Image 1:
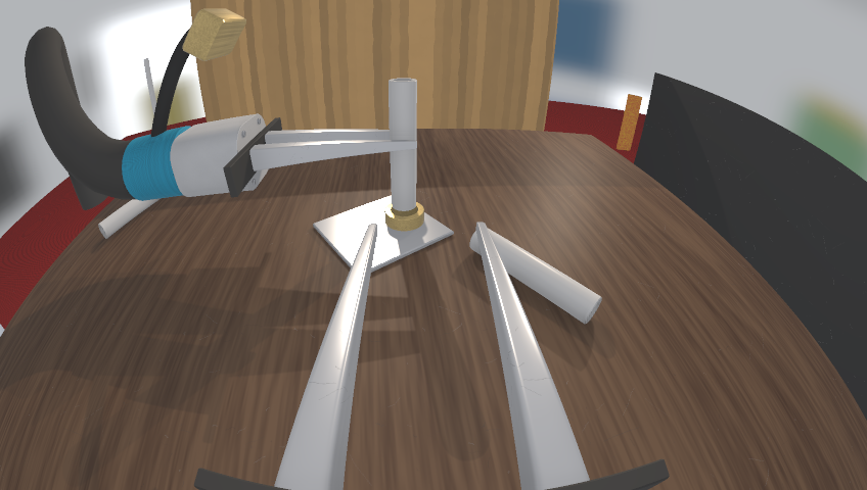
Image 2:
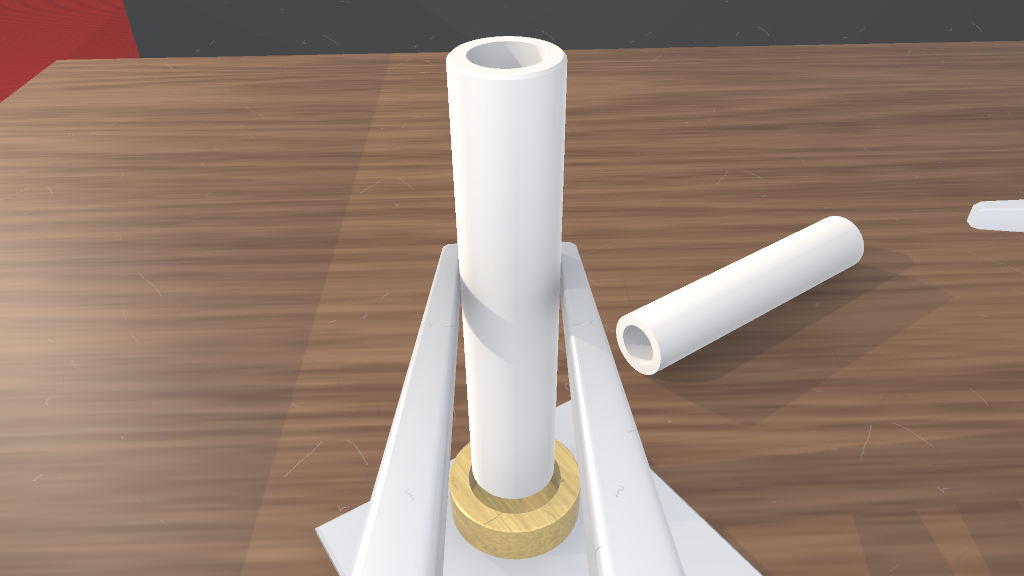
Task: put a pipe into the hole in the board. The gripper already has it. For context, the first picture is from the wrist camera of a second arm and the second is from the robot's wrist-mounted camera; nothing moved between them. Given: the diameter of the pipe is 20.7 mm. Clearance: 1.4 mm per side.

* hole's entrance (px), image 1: (404, 209)
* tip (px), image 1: (404, 204)
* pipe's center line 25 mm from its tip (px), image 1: (403, 178)
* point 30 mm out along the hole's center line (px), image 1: (403, 177)
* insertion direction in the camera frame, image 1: [-0.02, 0.81, 0.59]
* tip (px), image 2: (513, 465)
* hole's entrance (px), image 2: (514, 475)
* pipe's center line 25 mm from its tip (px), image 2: (511, 393)
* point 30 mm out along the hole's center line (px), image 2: (513, 390)
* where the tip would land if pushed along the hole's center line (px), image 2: (513, 476)
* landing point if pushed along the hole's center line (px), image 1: (404, 209)
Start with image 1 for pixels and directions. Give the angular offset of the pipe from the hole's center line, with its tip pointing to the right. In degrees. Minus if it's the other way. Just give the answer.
0
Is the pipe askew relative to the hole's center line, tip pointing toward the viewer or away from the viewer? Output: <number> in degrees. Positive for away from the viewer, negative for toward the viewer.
0
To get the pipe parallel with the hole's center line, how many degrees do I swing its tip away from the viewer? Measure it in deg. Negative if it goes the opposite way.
0
